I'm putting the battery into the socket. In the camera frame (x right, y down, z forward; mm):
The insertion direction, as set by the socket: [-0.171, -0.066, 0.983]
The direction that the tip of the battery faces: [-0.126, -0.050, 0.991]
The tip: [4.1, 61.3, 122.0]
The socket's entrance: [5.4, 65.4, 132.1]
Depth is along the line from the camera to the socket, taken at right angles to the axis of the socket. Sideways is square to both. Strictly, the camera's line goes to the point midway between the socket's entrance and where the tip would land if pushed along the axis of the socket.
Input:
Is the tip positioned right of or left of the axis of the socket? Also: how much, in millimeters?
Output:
Left, 1.2 mm
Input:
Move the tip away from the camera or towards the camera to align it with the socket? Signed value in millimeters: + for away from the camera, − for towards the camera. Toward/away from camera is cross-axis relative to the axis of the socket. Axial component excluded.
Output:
5.5
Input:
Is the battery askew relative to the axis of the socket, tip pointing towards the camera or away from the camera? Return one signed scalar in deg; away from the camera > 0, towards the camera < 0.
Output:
2
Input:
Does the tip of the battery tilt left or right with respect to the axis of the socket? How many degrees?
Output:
Right, 2°
